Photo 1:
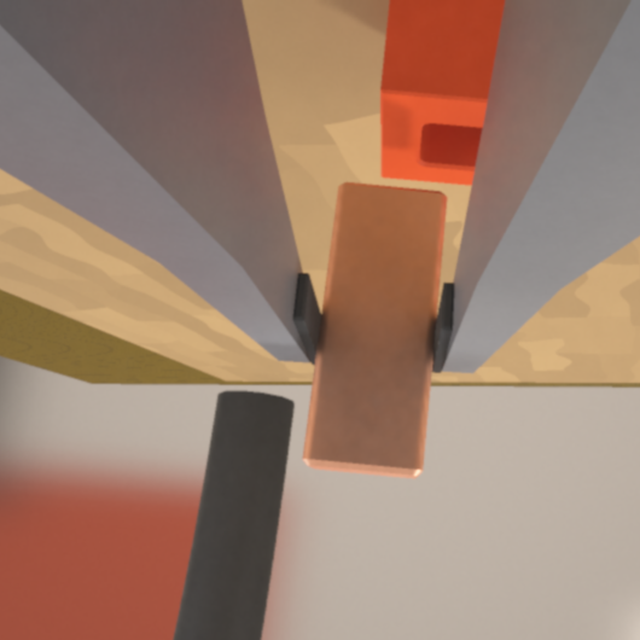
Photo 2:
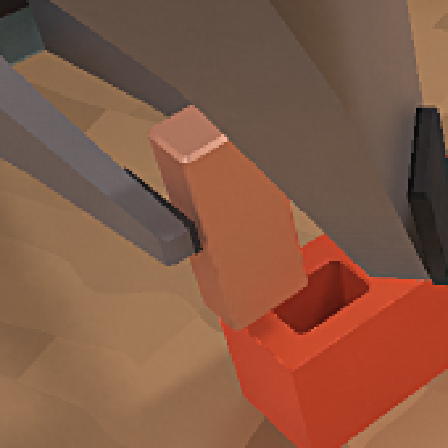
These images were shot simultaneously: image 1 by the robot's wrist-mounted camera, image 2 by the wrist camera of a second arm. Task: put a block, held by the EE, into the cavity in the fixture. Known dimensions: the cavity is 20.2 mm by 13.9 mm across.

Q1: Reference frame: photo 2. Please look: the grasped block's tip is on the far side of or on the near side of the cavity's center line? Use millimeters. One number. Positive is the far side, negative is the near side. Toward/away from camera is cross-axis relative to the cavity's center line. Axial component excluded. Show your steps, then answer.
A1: Photo 2: tip at (257, 293), cavity at (318, 294)
Photo 1: tip at (393, 200), cavity at (473, 150)
Let g be the gap along the axis, d the offset away from photo 2's camera, and s the offset to the right in photo 2
s ≈ -12.6 mm
In photo 2 it looks 3.0 mm out along the axis: 0.7 g + 0.72 d + 0.02 s = 3.0
In photo 1 it looks 9.4 mm out along the axis: 0.85 g - 0.45 d + 0.27 s = 9.4
Solving: g = 11.5 mm, d = -6.7 mm
Answer: -6.7
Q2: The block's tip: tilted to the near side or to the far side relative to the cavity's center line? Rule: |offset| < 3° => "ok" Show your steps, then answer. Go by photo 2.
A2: Tip at (257, 293)
30 mm back along its center line: (228, 193)
If it were straight, that would be at (227, 190)
The difference has a component of 3.6 px to the near side
At about 3.34 px/mm, that's 3.6 / 3.34 = 1.1 mm
Its tail end leans asin(1.1 / 30) = 2° that way, so its tip points to the far side
Answer: ok
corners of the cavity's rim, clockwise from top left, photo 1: (422, 124), (535, 134), (520, 173), (418, 164)
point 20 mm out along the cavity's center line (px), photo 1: (468, 248)
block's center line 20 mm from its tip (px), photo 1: (381, 304)
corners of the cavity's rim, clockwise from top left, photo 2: (262, 302), (335, 255), (373, 286), (300, 335)
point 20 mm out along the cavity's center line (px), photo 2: (303, 230)
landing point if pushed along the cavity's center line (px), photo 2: (267, 329)
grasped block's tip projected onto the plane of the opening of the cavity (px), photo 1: (398, 145)
